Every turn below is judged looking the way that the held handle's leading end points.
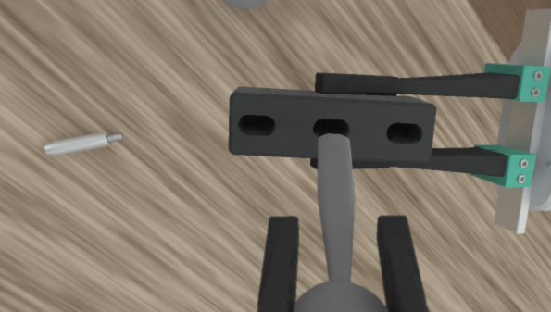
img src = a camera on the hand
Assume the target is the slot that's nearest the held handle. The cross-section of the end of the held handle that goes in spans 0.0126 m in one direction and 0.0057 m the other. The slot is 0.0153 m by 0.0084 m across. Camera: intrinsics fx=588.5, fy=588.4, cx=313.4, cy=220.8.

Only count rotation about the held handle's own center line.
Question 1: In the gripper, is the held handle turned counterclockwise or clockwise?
Clockwise
